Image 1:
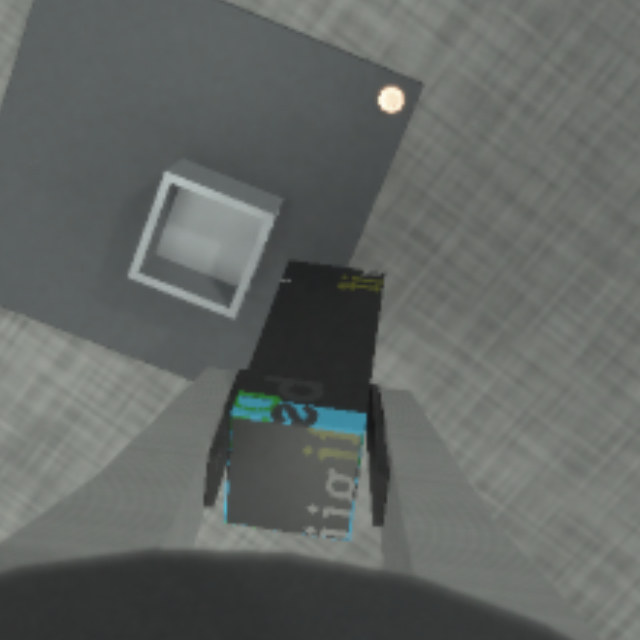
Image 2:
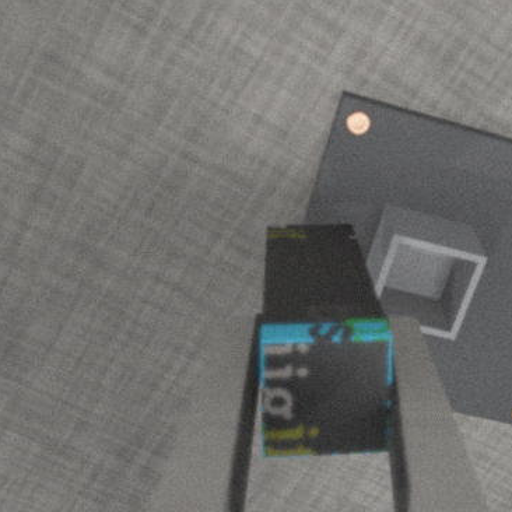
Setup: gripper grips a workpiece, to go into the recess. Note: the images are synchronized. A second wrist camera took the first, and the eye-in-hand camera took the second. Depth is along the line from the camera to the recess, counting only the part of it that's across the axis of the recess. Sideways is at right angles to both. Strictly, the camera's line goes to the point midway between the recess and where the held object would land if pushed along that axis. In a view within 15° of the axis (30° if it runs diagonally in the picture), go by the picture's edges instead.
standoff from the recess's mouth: 4.1 mm
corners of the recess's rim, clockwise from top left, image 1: (170, 182), (264, 220), (229, 308), (138, 272)
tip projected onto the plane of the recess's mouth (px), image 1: (332, 303)

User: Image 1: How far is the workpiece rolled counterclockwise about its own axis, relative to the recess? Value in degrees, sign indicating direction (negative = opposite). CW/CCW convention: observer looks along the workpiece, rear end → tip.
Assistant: 15

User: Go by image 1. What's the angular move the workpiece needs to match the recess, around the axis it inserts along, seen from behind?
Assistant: 15 degrees clockwise
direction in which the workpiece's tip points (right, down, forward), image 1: [0.10, -0.39, 0.91]

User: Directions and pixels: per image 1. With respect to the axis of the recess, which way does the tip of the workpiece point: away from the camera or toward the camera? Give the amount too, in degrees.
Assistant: toward, 8°

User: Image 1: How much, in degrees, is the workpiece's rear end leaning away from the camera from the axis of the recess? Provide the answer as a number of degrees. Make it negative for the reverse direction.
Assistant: 8
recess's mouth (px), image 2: (425, 288)
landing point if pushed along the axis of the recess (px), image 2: (309, 256)
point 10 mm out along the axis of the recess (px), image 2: (431, 309)
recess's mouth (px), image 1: (200, 246)
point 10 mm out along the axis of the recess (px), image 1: (192, 257)

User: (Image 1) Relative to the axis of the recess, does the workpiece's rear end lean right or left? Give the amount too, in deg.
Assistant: 0°
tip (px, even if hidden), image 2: (309, 264)
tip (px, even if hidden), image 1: (332, 309)
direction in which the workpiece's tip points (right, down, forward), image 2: [-0.10, -0.21, 0.97]

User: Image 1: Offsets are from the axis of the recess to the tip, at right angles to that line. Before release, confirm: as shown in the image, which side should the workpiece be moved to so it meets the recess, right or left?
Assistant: Left

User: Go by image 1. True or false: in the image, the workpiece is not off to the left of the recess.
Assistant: True
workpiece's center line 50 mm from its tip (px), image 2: (321, 362)

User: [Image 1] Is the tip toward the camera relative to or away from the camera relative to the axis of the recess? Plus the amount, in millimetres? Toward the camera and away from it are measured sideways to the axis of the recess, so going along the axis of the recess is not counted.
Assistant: away, 0.7 mm

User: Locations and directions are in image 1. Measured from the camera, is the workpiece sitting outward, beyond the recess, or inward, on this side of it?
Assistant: Outward
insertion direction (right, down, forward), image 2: [-0.06, -0.35, 0.94]

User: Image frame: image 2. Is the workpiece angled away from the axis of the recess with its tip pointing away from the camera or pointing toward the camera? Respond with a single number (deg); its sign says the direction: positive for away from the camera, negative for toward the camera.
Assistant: 8

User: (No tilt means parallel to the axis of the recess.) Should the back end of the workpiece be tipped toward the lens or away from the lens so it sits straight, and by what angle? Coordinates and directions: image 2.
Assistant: Away from the lens, 8°
